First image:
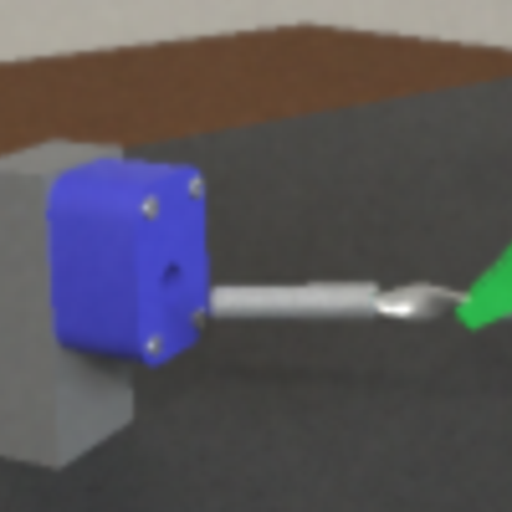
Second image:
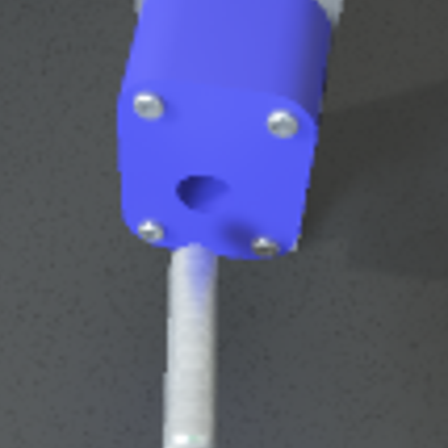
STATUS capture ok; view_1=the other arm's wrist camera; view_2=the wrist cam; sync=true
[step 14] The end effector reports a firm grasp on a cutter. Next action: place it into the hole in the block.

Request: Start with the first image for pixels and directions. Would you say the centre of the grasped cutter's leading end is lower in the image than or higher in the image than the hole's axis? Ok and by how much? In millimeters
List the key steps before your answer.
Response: Leading end at (214, 304), hole at (171, 285)
Gap along the axis ≈ 11.6 mm
Pushed straight in, it lands at (171, 297)
Its miss has a component of 11.7 px toward the bottom of the picture
Scale that way ≈ 4.24 px/mm
Offset = 11.7 / 4.24 = 2.8 mm
Answer: 2.8 mm lower
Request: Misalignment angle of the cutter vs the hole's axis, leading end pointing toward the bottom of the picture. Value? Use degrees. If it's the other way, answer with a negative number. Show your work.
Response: Leading end at (214, 304)
50 mm back along its center line: (424, 302)
If it were straight, that would be at (416, 334)
The difference has a component of 32.8 px toward the top of the picture
At about 4.55 px/mm, that's 32.8 / 4.55 = 7.2 mm
Its back end leans asin(7.2 / 50) = 8° that way, so its leading end points toward the bottom of the picture
Answer: 8
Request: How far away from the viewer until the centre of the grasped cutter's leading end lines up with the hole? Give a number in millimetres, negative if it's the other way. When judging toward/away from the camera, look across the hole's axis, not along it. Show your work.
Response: The first image: leading end at (214, 304), hole at (171, 285)
The second image: leading end at (194, 257), hole at (205, 194)
Let g be the gap along the axis, d the offset away from the first image's camera, and s the offset downward in the first image
s ≈ 2.8 mm
In the first image it looks 10.5 mm out along the axis: 0.87 g + 0.48 d = 10.5
In the second image it looks 0.2 mm across the axis (right is positive): 0.97 d - 0.26 s = 0.2
Solving: g = 11.5 mm, d = 1.0 mm
Answer: -1.0
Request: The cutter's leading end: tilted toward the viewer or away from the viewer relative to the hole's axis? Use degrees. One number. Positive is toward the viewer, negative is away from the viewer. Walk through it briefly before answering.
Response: If it were straight, the cutter would be seen about 63° from end-on
It's seen about 68° from end-on
Its back end leans 68 - 63 = 5° away from the viewer, so its leading end points toward the viewer
Answer: 5
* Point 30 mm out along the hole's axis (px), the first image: (285, 302)
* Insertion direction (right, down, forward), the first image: [-0.89, -0.15, 0.43]
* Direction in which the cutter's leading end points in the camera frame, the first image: [-0.94, -0.01, 0.34]
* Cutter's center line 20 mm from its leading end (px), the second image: (192, 351)
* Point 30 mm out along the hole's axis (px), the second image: (177, 339)
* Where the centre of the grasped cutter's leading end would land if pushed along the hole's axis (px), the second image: (204, 205)
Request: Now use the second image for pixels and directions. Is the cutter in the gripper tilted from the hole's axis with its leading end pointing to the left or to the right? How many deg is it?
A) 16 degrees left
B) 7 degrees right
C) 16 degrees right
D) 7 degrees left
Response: D
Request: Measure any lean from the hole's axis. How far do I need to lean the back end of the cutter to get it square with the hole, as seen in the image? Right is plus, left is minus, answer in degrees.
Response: -7°
